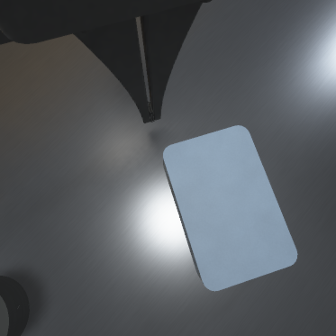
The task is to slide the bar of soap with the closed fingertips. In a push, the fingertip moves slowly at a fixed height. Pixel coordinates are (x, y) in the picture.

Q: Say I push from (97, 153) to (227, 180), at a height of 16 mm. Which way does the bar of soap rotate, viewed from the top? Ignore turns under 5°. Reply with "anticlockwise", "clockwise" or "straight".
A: clockwise
